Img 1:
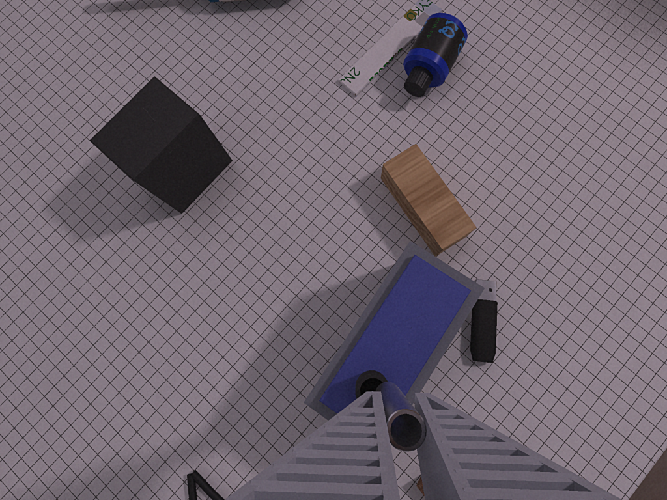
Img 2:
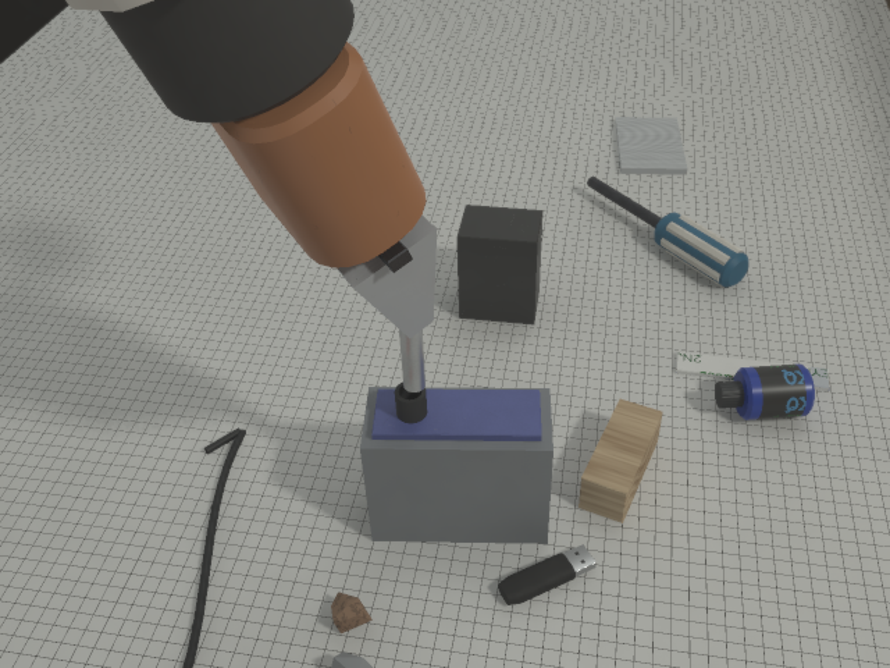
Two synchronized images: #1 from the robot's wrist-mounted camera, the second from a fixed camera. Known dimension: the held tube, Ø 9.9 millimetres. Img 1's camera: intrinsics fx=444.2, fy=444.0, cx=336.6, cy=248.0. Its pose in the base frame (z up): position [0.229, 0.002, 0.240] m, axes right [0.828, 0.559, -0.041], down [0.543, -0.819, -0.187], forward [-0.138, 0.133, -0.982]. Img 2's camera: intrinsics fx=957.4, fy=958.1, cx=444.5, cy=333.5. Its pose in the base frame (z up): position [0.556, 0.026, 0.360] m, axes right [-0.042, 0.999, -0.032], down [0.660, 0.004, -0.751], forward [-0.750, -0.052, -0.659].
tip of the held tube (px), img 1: (388, 395)
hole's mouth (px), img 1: (373, 391)
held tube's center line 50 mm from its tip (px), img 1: (401, 421)
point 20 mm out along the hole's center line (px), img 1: (375, 398)
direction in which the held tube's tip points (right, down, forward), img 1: [0.04, 0.19, 0.98]
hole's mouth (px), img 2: (410, 391)
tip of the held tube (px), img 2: (414, 384)
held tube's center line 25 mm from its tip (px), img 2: (411, 342)
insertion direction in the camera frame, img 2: [0.03, 0.75, 0.66]
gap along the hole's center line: 0.009 m
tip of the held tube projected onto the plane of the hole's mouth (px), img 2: (415, 398)
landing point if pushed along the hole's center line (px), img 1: (386, 392)
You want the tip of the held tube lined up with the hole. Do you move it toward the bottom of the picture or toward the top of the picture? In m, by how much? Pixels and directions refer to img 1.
0.000 m
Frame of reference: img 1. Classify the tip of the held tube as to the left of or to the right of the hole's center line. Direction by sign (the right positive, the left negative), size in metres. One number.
+0.005
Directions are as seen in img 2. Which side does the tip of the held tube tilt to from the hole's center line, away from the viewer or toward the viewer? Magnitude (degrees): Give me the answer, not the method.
0°
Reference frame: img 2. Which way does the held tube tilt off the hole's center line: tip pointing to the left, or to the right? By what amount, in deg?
0°
